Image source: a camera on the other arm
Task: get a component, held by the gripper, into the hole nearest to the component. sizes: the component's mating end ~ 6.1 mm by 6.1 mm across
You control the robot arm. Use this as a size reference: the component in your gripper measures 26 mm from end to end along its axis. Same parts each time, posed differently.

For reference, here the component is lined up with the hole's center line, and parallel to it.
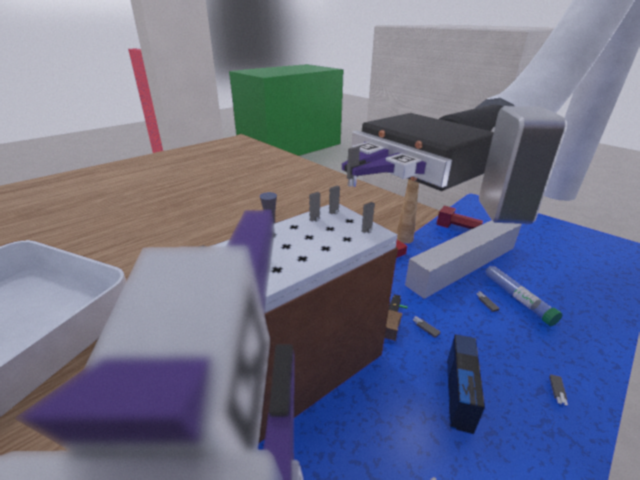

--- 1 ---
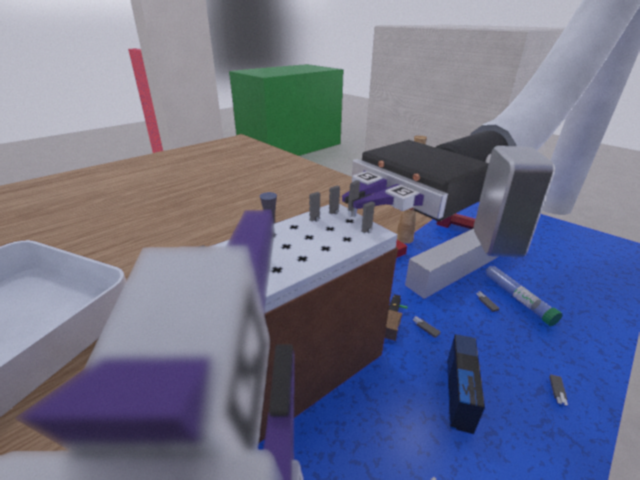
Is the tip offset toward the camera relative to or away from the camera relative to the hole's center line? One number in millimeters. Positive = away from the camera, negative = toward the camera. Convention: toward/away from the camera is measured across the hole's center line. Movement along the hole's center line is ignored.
-0.4
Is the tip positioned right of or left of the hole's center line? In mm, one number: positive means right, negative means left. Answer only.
1.4

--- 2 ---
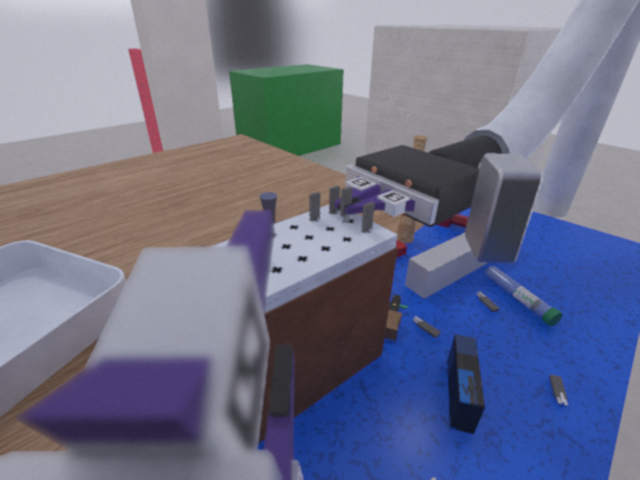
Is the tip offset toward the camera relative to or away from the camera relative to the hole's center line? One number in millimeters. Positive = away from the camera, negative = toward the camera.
-1.3
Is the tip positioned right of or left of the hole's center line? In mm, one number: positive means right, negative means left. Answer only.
-3.3

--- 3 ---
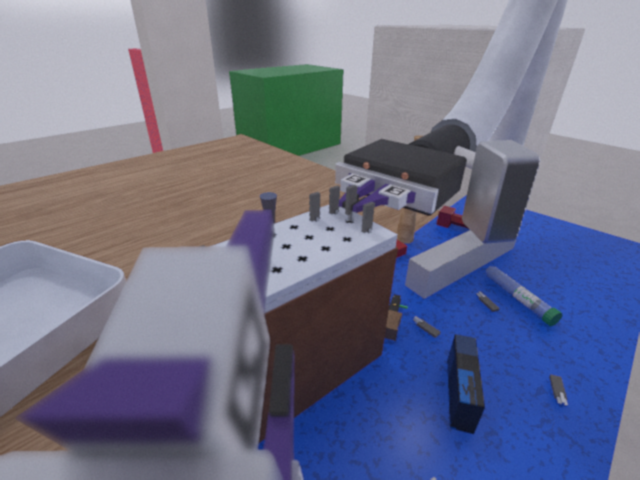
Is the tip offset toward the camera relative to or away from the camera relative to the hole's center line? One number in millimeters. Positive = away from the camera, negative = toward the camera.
-0.3
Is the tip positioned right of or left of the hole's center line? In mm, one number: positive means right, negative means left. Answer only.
0.2

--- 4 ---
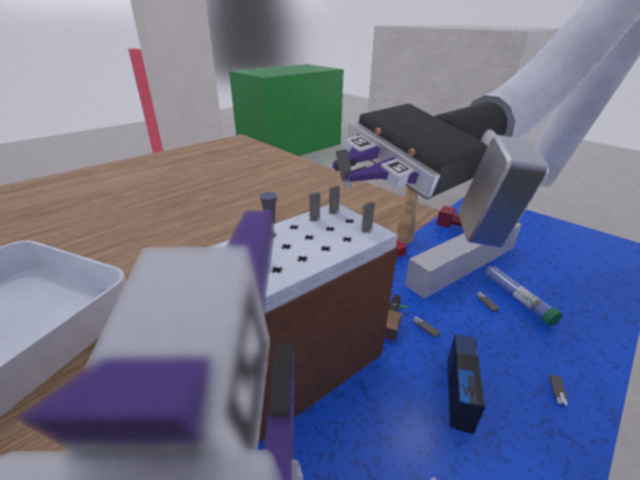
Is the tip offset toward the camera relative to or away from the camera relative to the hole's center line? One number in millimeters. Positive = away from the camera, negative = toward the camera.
1.6
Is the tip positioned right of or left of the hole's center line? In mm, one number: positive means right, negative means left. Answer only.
-1.8

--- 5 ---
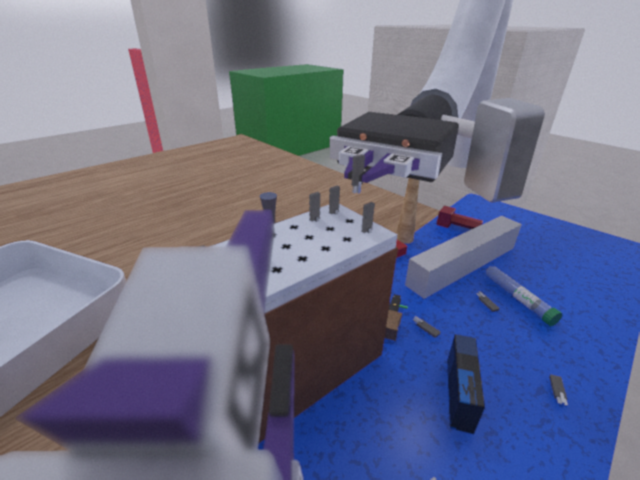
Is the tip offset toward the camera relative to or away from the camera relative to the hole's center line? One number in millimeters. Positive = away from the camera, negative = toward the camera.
2.6
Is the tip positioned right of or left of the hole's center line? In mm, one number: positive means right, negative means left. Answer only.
3.5

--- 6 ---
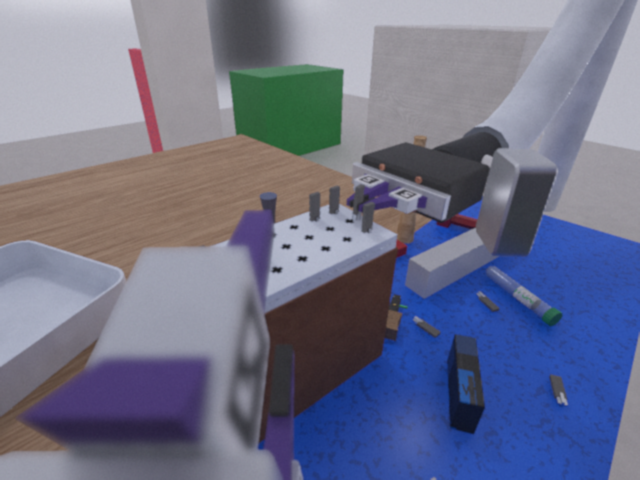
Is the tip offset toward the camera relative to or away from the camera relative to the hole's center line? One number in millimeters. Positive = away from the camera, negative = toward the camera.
-0.4
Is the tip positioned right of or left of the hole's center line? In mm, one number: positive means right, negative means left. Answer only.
4.7

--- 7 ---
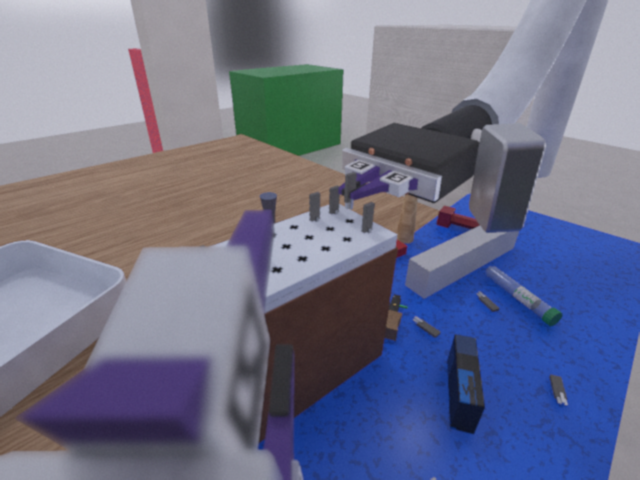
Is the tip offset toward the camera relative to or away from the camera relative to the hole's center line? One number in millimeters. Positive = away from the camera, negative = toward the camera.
3.7
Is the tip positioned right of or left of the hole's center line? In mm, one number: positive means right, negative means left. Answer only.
-1.0
